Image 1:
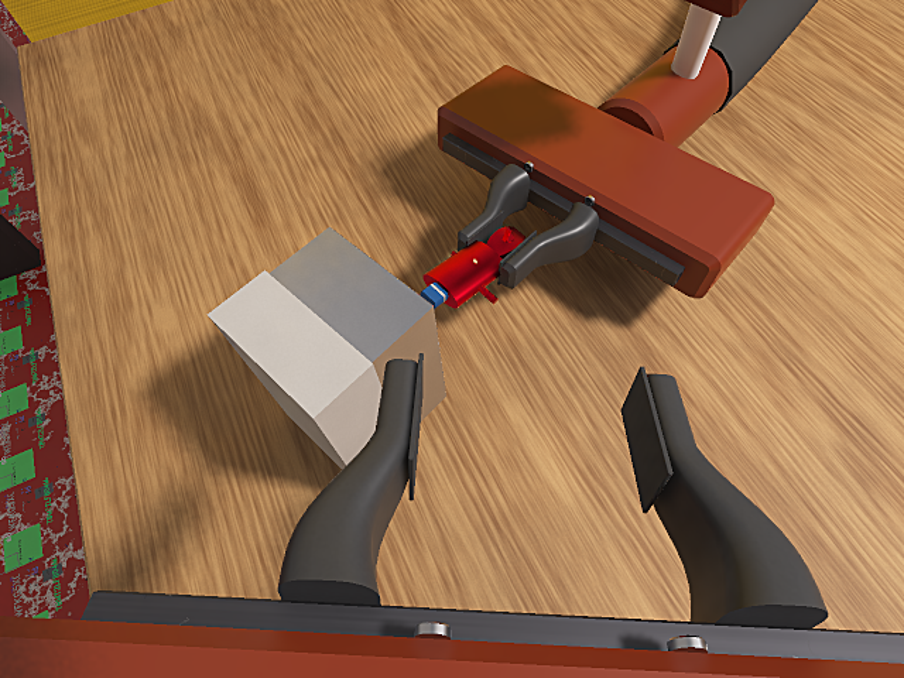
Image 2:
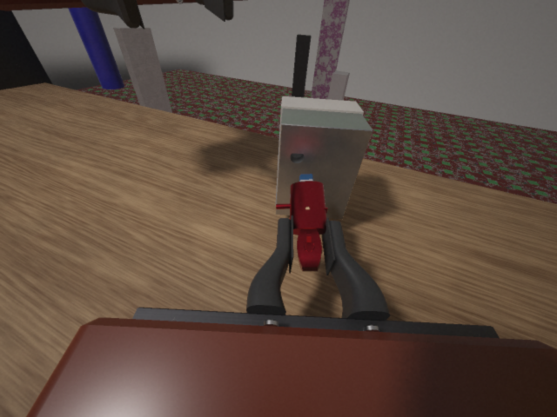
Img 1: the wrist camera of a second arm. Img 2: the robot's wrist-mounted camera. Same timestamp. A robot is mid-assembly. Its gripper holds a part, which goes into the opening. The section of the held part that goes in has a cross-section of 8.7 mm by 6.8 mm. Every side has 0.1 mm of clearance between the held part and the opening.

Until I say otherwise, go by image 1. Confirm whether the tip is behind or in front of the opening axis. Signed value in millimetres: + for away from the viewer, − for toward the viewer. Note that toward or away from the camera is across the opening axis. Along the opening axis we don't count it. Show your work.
Image 1: tip at (427, 300), opening at (416, 319)
Image 2: tip at (306, 176), opening at (297, 157)
Let g be the gap along the axis, d the offset away from image 1's camera, and s the offset downward in image 1
s ≈ -2.4 mm
In image 1 it looks 8.2 mm out along the axis: 0.95 g - 0.31 d = 8.2
In image 2 it looks 12.2 mm out along the axis: 0.47 g + 0.83 d + 0.3 s = 12.2
Solving: g = 11.6 mm, d = 9.0 mm
Answer: +9.0
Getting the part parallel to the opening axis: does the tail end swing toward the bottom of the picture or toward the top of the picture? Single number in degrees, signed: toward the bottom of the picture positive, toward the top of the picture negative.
-5
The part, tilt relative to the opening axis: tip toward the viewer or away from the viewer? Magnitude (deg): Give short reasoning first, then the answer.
Tip at (427, 300)
50 mm back along its center line: (505, 245)
If it were straight, that would be at (509, 226)
The difference has a component of 12.6 px away from the viewer
At about 1.2 px/mm, that's 12.6 / 1.2 = 10.5 mm
Its tail end leans asin(10.5 / 50) = 12° that way, so its tip points toward the viewer
Answer: Toward, 12°
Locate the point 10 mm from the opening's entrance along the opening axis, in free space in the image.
(434, 302)
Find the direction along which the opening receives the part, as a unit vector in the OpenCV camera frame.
[-0.68, 0.65, -0.34]
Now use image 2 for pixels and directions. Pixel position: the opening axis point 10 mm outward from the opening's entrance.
(297, 165)
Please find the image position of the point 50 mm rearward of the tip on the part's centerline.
(309, 251)
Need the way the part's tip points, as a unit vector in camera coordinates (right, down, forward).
[0.04, -0.81, 0.58]
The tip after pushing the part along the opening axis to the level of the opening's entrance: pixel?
(305, 167)
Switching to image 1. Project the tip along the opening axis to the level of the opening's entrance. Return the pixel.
(406, 319)
